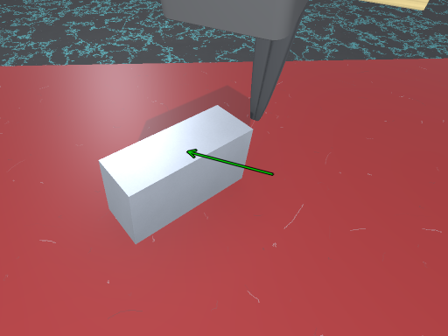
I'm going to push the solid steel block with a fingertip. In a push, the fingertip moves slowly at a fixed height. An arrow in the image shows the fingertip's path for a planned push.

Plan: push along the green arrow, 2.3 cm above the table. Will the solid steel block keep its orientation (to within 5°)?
No.

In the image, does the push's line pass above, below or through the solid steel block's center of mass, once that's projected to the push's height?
Above it

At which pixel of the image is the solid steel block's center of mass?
(179, 170)
